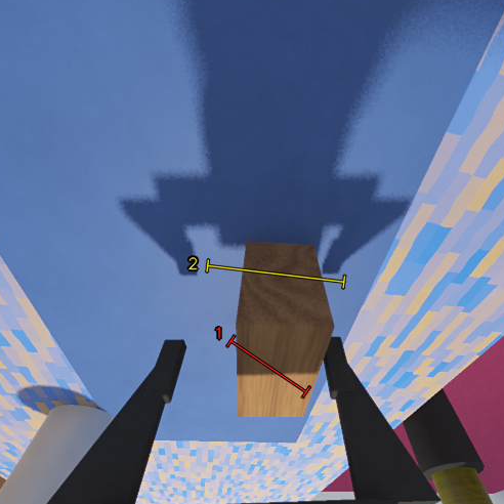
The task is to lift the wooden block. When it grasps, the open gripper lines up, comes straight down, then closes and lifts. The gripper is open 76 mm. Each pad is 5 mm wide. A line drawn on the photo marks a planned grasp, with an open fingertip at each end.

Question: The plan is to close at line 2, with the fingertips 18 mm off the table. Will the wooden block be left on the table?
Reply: No
